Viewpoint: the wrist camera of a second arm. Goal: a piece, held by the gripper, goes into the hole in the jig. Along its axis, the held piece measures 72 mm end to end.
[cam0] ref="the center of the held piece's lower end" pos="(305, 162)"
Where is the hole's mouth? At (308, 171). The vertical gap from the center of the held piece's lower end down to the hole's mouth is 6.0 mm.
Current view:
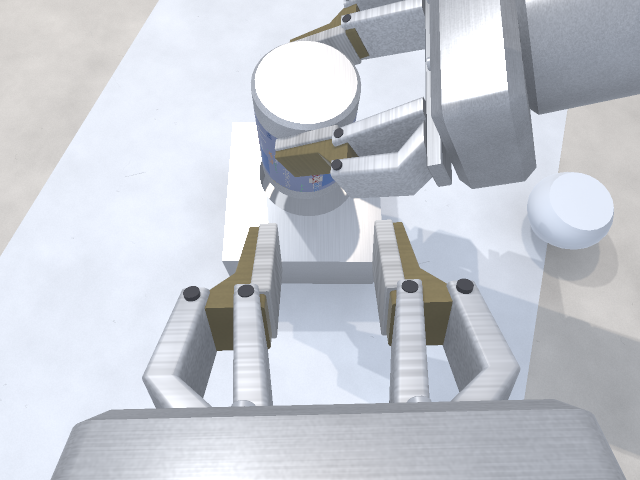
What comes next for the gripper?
It's lined up and straight, so slide it straight in.
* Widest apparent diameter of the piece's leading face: 78 px
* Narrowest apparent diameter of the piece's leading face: 67 px
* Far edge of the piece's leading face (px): (305, 129)
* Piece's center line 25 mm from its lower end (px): (305, 139)
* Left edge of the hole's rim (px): (259, 170)
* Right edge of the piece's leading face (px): (343, 163)
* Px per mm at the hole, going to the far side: 1.4
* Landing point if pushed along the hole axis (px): (305, 167)
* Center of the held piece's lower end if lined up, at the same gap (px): (308, 166)
